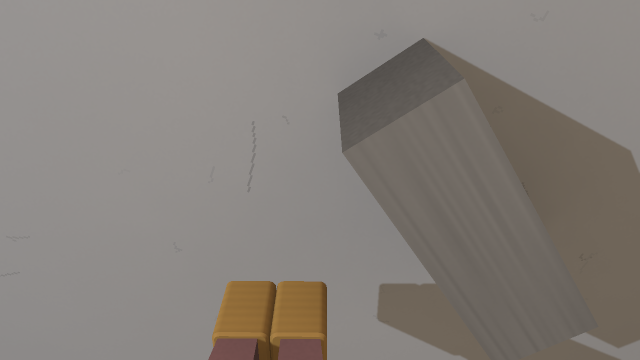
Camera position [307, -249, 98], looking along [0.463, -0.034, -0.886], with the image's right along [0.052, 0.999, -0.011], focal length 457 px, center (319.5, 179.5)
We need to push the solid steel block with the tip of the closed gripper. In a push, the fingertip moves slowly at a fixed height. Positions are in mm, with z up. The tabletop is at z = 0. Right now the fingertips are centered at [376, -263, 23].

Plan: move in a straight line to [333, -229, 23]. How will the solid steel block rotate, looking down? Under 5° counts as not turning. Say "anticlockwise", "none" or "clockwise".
clockwise

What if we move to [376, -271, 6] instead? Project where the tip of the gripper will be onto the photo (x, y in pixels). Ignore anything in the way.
[251, 257]
